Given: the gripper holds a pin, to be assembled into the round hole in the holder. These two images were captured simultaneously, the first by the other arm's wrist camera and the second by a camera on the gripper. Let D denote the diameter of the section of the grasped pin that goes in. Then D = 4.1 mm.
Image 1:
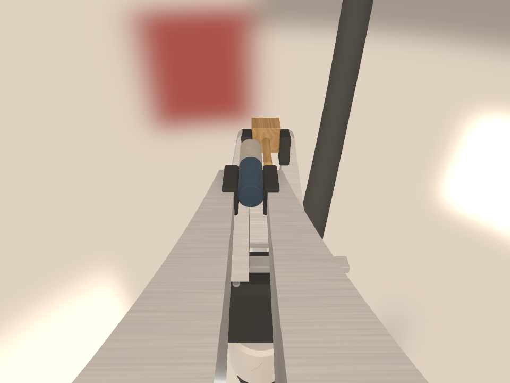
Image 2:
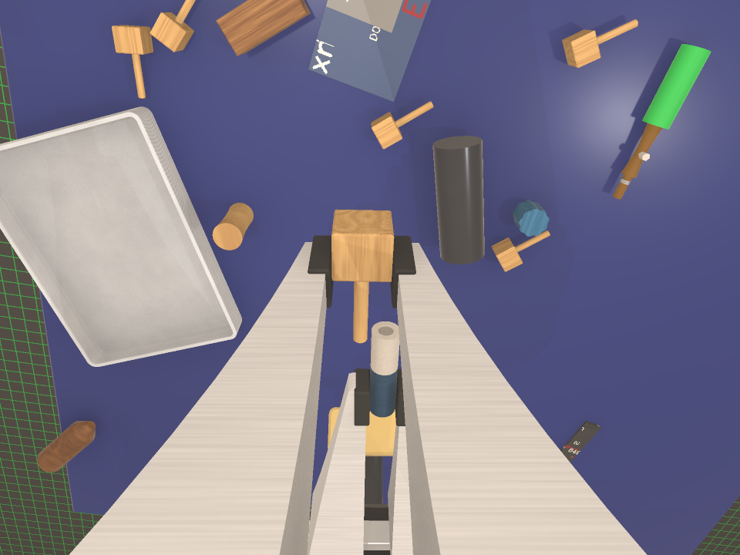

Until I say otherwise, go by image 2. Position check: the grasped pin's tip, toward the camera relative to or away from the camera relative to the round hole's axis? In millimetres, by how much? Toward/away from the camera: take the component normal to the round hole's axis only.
Toward, 12.6 mm
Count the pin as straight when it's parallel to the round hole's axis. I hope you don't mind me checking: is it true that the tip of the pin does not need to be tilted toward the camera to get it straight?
Yes
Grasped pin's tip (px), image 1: (268, 165)
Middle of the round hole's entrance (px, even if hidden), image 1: (250, 148)
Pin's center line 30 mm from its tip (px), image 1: (265, 136)
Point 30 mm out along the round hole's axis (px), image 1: (250, 121)
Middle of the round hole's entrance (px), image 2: (386, 330)
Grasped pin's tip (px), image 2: (360, 339)
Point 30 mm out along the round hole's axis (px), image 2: (390, 249)
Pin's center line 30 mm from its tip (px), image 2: (362, 249)
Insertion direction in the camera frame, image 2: [-0.02, 0.83, 0.55]
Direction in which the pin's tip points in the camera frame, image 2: [-0.03, 0.85, 0.52]
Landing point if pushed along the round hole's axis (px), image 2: (359, 356)
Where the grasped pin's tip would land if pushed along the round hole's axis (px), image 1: (268, 172)
